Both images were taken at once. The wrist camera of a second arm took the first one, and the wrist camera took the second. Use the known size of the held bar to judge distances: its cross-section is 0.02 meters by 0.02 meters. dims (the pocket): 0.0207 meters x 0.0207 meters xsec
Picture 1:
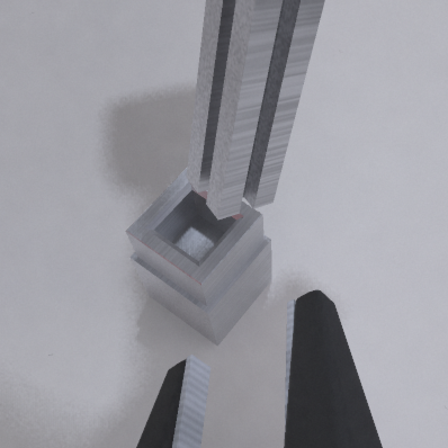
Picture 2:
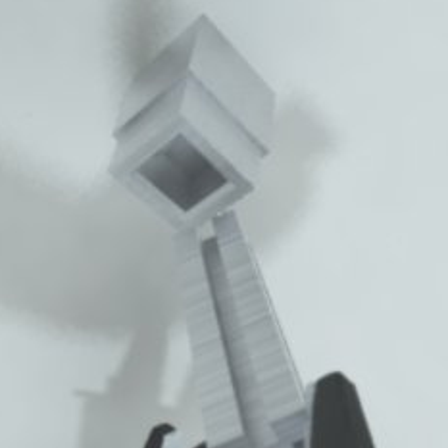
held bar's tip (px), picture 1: (229, 190)
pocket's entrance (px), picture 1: (194, 222)
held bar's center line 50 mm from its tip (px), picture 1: (256, 46)
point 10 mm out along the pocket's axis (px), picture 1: (191, 208)
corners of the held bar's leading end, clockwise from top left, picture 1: (186, 177), (240, 163), (273, 202), (218, 220)
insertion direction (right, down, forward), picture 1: [-0.03, 0.40, 0.92]
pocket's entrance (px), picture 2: (182, 180)
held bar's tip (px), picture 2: (216, 249)
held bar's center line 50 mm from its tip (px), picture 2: (241, 341)
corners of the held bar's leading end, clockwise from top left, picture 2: (171, 235), (233, 208), (258, 262), (200, 287)
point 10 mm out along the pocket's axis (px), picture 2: (178, 199)
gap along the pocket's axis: 26.0 mm
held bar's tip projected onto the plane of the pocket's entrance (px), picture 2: (225, 196)
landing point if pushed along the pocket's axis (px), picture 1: (234, 229)
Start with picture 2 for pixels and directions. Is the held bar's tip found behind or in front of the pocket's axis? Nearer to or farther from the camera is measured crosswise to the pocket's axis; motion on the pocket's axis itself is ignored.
behind
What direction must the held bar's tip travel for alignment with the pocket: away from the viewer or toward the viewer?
toward
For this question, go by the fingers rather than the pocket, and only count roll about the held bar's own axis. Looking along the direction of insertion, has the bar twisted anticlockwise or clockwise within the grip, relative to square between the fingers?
clockwise
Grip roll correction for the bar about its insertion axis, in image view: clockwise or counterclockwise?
counterclockwise
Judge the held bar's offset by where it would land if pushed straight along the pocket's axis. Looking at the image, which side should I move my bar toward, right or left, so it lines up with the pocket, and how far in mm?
Left, 14.3 mm
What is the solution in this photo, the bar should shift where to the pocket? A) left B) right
A
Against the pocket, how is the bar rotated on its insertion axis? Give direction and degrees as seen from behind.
Clockwise 21.3°
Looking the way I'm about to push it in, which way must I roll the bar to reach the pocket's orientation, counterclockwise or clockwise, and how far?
Counterclockwise, 21.3°.
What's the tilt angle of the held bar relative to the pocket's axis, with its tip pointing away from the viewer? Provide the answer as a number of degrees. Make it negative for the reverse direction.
17.1
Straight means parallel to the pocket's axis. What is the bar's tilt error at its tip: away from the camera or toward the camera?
The tip is off by 17.1° away from the camera.
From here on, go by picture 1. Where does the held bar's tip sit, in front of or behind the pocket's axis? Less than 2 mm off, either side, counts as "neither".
in front
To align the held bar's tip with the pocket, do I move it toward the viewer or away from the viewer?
away
